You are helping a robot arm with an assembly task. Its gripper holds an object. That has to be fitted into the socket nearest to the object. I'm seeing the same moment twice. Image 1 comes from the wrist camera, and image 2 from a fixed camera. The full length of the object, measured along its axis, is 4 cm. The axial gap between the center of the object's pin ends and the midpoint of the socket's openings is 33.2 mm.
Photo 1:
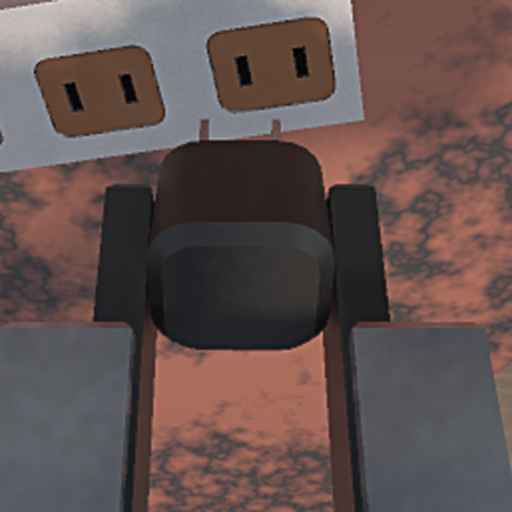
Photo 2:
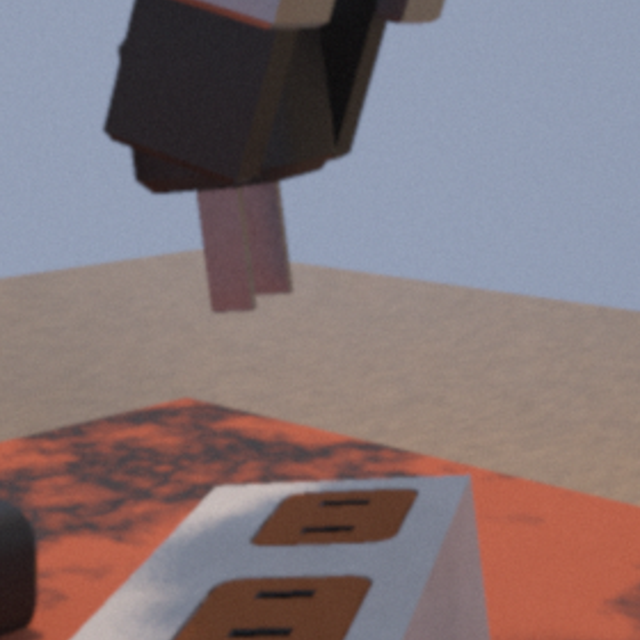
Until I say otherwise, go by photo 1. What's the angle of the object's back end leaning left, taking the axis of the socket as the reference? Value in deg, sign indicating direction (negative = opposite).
0
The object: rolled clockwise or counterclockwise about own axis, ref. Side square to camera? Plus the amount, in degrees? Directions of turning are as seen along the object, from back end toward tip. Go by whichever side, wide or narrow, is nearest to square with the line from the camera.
0 degrees
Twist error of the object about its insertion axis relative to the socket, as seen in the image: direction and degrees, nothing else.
clockwise 10°
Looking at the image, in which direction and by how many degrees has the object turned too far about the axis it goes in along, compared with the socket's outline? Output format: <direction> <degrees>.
clockwise 10
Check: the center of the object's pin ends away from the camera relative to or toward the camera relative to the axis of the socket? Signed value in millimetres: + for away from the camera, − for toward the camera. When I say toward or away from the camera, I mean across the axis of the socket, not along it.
-6
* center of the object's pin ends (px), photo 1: (240, 132)
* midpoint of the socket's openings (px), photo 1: (272, 66)
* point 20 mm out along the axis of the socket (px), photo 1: (275, 117)
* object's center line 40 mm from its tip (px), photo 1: (240, 298)
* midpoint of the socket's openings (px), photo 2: (336, 515)
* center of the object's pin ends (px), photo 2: (253, 303)
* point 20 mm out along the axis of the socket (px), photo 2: (319, 381)
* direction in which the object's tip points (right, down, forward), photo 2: [0.13, 0.99, 0.08]
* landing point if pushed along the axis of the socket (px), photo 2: (282, 530)
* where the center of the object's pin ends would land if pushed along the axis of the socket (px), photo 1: (240, 44)
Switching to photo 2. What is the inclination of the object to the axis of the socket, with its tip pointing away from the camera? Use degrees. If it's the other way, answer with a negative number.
0
